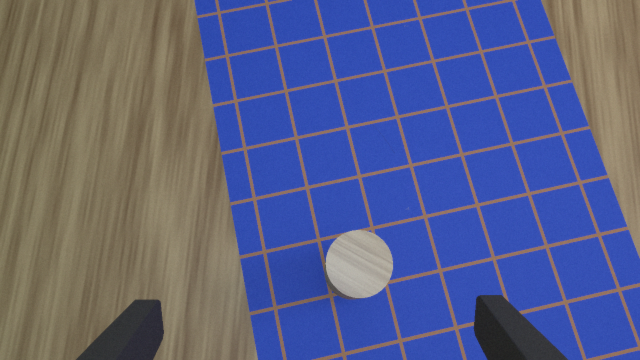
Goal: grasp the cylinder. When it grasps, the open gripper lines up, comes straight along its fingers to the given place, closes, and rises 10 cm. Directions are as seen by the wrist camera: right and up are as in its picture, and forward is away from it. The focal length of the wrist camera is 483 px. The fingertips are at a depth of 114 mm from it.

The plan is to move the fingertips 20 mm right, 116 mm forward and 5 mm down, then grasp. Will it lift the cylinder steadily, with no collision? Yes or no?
Yes

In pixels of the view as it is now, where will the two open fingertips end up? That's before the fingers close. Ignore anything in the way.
[282, 258] and [438, 256]

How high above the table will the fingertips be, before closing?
45 mm
